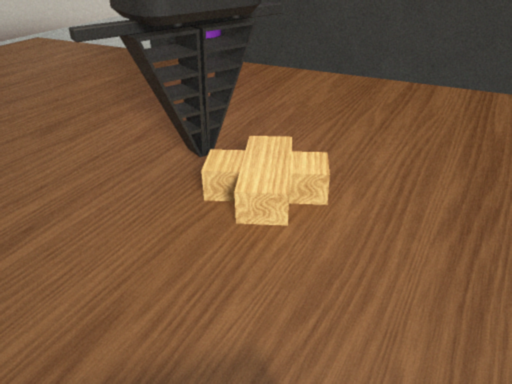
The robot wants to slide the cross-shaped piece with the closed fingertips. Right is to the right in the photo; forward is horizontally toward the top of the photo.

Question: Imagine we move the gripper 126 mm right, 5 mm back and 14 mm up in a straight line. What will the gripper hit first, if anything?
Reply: The cross-shaped piece
